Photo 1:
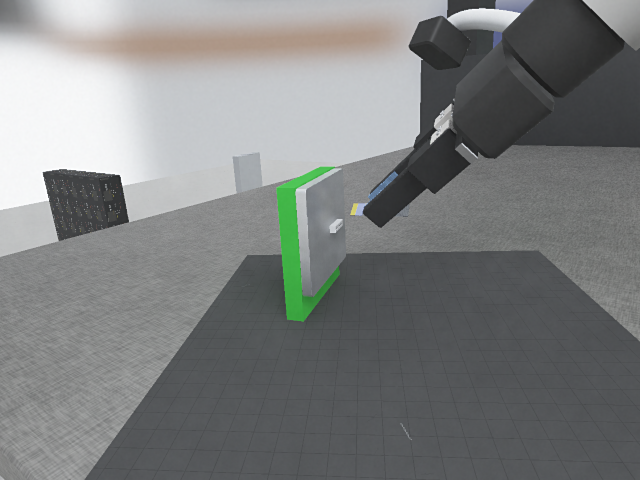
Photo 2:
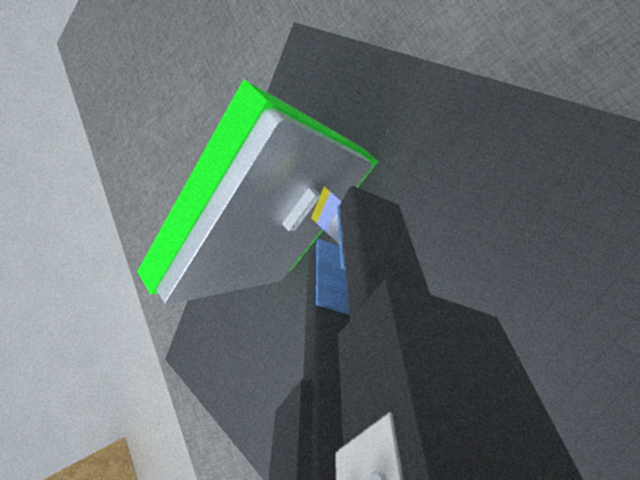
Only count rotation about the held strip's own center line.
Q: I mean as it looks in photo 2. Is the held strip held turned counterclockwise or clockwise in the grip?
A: Counterclockwise
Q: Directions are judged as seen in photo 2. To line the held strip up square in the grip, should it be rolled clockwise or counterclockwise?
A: Clockwise
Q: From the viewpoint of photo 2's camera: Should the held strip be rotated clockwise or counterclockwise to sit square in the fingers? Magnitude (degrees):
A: 6.4 deg clockwise
